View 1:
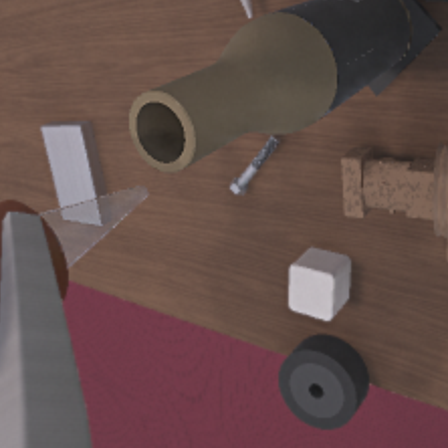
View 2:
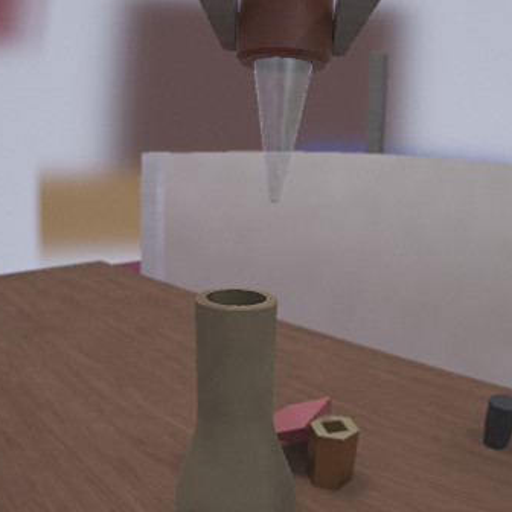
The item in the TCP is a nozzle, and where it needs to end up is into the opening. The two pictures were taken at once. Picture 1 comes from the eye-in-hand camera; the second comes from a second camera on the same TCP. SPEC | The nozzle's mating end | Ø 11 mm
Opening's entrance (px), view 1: [159, 132]
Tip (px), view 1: [143, 191]
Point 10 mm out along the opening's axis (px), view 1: [129, 147]
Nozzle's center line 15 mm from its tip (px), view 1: [84, 224]
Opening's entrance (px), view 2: [236, 297]
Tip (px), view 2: [275, 201]
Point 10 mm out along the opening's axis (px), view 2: [237, 252]
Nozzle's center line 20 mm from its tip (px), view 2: [281, 96]
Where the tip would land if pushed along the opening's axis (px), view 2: [270, 313]
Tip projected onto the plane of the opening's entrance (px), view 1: [212, 152]
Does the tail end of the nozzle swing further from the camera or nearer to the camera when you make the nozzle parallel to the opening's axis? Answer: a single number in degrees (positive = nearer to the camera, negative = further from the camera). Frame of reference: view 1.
0
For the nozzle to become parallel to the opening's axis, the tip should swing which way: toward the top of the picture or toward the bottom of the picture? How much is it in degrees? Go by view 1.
0 degrees
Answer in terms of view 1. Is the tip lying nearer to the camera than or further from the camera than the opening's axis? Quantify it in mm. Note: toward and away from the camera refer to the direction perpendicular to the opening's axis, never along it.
Nearer, 11 mm
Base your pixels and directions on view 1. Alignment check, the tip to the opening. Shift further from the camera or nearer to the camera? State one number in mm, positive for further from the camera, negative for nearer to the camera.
+11
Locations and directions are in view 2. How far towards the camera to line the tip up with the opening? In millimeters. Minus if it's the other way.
-11
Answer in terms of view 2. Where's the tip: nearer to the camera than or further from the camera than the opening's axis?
Nearer
